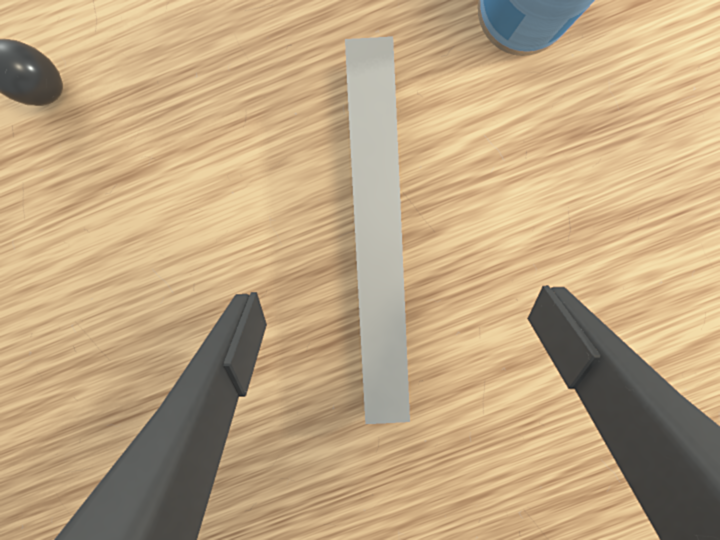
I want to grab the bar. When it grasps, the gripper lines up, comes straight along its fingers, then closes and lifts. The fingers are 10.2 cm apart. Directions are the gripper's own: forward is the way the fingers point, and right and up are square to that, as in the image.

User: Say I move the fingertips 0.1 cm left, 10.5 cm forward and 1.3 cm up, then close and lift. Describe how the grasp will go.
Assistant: It's held firmly, and lifts cleanly.

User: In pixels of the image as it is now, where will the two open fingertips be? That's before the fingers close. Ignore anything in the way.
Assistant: [296, 171] and [461, 167]

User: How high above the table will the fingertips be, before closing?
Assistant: 3.4 cm

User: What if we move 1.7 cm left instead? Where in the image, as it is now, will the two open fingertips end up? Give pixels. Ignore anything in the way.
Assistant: [218, 309] and [489, 303]

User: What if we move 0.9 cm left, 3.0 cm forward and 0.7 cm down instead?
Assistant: [262, 273] and [480, 268]

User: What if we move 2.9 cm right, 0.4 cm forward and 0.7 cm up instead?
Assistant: [338, 285] and [613, 279]

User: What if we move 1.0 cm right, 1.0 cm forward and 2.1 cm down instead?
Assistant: [300, 324] and [529, 318]
